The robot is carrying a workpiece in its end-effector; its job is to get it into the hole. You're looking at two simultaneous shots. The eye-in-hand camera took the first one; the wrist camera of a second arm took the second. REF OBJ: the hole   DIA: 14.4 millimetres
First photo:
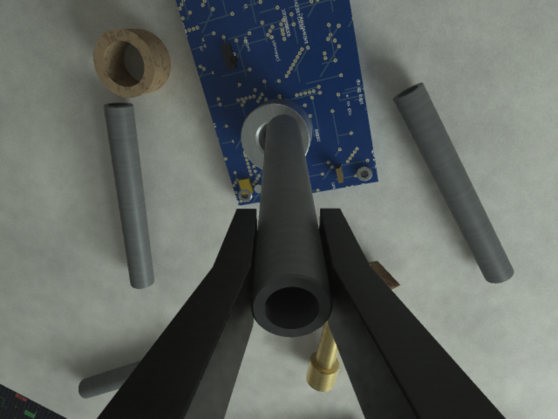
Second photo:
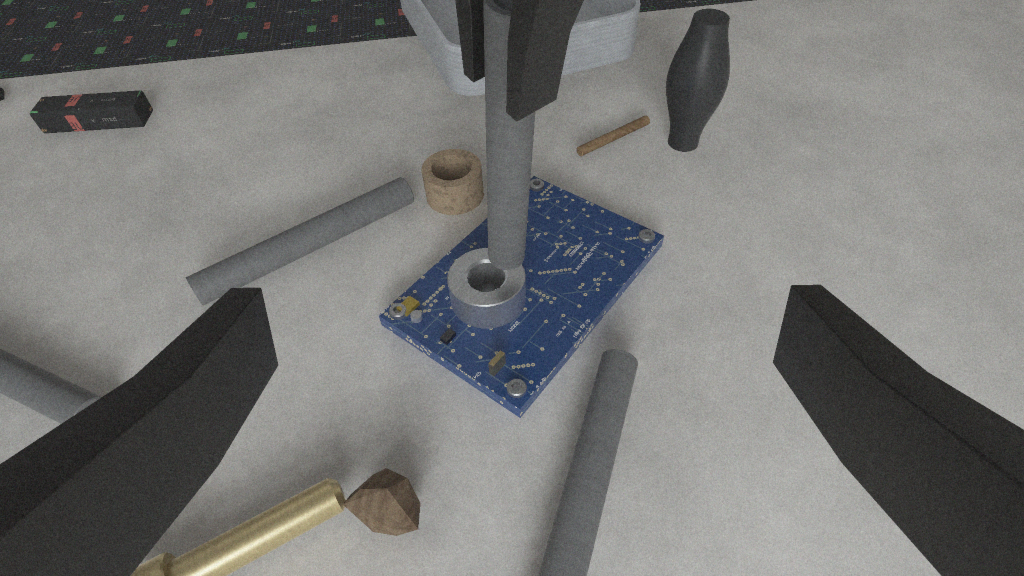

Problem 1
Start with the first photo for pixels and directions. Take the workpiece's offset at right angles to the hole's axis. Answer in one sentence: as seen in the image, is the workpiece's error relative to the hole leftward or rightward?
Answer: Its error is rightward.
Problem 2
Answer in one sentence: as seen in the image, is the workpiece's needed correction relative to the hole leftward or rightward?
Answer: Its needed correction is leftward.
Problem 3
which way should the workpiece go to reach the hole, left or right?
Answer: left
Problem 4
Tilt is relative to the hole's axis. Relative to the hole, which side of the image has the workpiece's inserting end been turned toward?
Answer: Left
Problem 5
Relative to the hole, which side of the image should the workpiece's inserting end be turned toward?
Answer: Right
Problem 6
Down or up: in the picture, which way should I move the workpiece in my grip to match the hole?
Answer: down
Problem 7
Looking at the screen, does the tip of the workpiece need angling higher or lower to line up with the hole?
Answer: Lower
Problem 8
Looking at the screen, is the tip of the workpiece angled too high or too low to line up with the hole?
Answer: Too high
